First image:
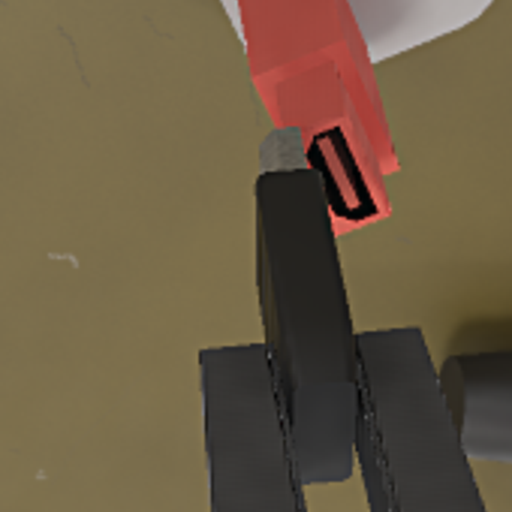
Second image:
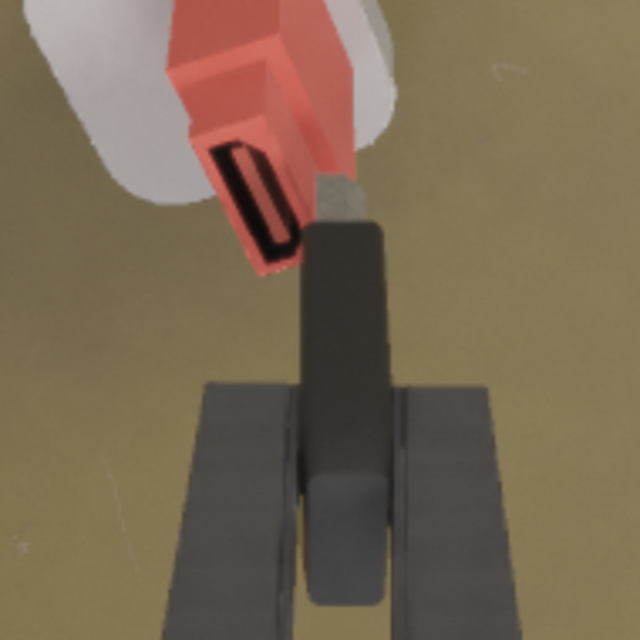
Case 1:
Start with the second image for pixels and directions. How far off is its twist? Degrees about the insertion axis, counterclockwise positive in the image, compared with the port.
-21

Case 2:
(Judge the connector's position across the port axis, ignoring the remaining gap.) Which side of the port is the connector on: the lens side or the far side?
the far side

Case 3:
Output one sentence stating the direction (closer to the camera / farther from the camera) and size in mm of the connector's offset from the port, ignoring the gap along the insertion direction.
The connector is 2.4 mm farther from the camera.

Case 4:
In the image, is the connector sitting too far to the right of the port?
Yes

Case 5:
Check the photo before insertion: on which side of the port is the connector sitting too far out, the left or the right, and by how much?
The right, 7.3 mm
